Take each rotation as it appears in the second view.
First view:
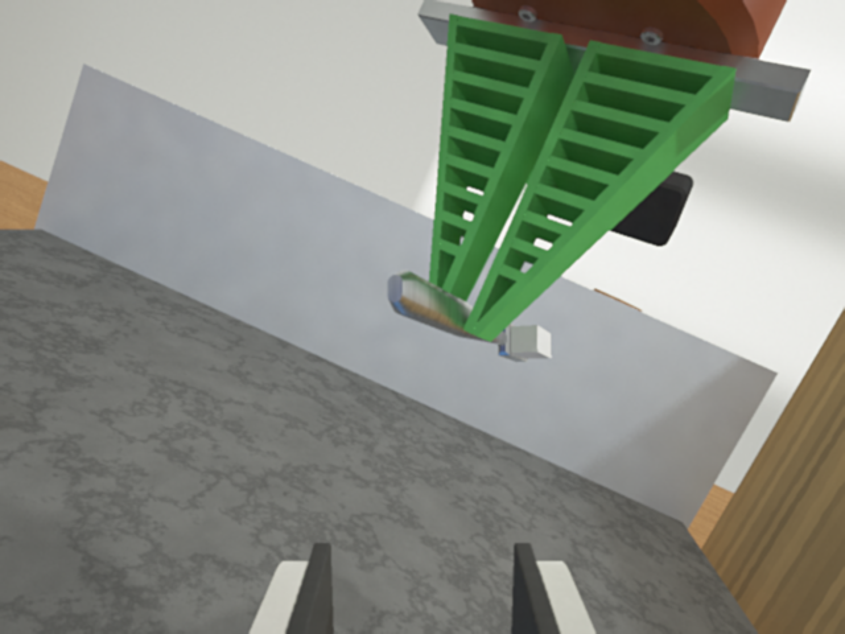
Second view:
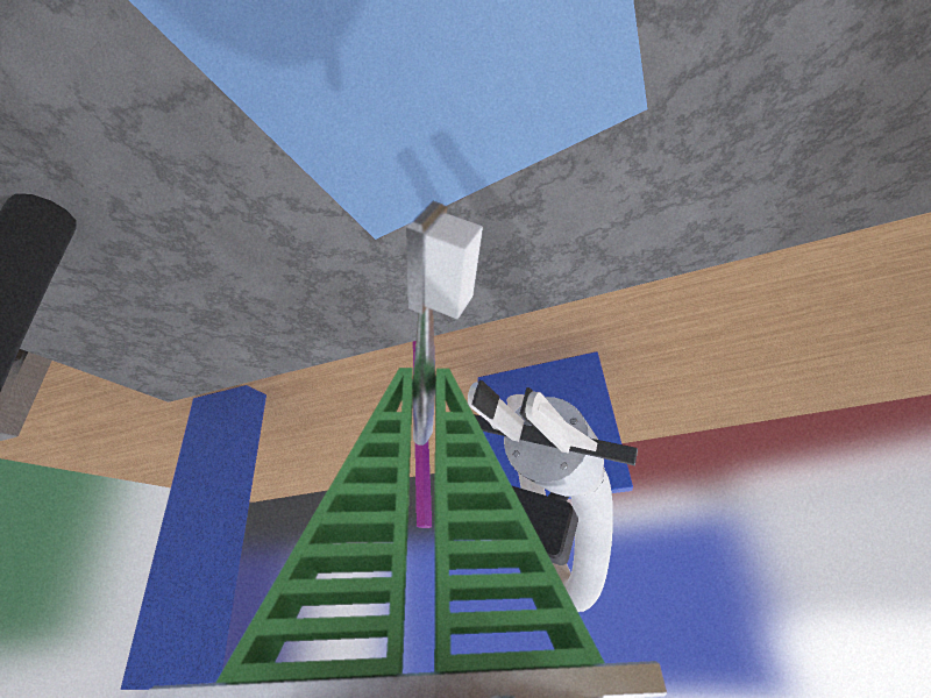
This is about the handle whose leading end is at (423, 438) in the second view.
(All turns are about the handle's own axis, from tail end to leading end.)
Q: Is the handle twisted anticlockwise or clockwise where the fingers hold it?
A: Clockwise
